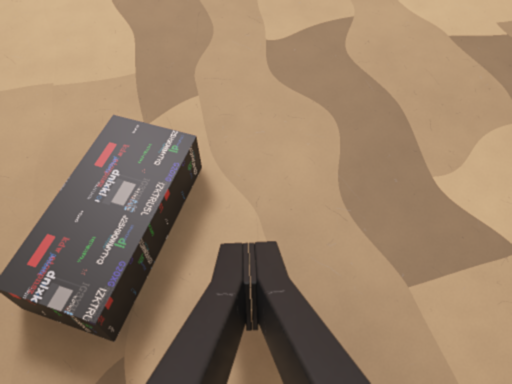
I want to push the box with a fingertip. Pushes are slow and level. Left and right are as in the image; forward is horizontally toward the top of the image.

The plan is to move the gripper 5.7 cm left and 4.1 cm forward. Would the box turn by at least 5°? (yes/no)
yes

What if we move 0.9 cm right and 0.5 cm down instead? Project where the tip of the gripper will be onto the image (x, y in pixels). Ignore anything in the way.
(272, 268)

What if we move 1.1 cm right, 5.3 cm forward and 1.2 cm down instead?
(272, 175)

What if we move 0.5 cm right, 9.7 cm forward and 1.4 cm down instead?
(259, 112)

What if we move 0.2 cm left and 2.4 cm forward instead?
(244, 213)

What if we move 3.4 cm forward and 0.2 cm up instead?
(250, 190)
